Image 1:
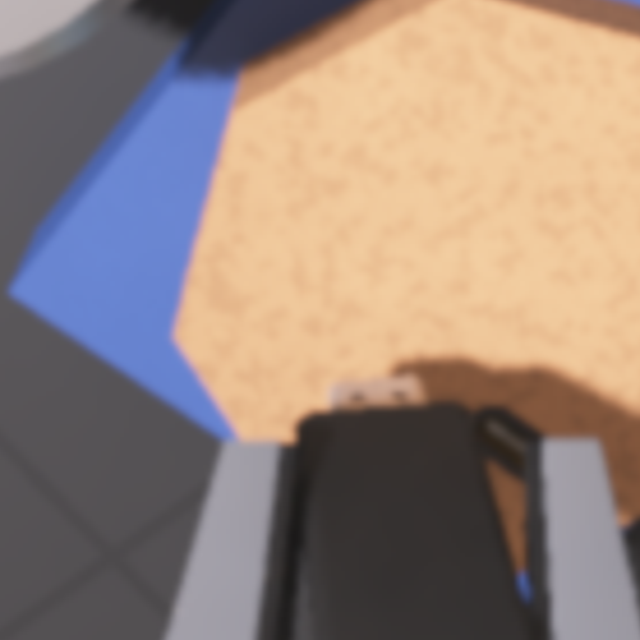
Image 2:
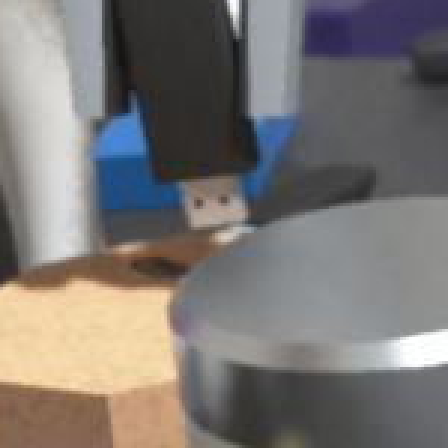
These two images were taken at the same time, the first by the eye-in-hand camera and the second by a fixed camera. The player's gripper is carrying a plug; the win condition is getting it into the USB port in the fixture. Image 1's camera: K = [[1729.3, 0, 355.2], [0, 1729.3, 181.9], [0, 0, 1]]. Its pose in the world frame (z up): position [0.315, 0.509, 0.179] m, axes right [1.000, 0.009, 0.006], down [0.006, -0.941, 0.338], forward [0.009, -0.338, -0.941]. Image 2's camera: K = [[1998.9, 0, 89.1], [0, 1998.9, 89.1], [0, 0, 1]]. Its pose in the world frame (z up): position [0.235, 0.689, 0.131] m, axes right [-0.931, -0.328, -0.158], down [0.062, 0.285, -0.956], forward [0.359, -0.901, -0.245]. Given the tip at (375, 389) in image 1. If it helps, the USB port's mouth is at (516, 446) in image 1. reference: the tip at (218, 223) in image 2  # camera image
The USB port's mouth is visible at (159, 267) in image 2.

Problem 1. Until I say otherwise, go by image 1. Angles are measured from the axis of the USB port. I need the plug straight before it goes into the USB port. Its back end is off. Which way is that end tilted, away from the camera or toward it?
Away from the camera.
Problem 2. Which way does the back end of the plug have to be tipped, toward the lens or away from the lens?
Toward the lens
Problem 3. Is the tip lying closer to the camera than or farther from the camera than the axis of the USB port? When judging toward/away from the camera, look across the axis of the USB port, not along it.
closer
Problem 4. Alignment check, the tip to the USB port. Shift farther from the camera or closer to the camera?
farther
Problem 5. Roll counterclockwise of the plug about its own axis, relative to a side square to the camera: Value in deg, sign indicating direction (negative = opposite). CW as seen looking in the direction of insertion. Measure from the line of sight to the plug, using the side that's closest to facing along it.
-8
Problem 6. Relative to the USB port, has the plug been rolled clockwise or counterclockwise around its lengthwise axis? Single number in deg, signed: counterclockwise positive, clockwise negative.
+40
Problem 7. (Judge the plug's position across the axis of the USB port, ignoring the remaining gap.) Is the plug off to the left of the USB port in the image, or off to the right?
It's off to the left.
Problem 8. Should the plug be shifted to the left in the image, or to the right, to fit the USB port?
It should be shifted to the right.
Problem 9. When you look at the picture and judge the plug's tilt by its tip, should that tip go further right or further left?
The tip should go further right.
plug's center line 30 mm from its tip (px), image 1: (415, 601)
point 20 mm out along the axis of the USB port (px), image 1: (538, 561)
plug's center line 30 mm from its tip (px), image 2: (173, 11)
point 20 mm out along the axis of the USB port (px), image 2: (139, 137)
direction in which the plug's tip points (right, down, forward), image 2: [0.21, 0.96, 0.16]
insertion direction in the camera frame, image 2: [0.16, 0.96, 0.25]
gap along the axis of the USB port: 10 mm
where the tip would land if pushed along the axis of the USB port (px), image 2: (229, 293)
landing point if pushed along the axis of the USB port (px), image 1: (373, 338)
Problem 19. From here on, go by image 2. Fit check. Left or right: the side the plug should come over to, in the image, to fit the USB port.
Left
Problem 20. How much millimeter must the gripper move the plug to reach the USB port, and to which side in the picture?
9 mm to the left
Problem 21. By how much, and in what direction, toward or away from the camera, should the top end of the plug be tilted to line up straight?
5° toward the camera
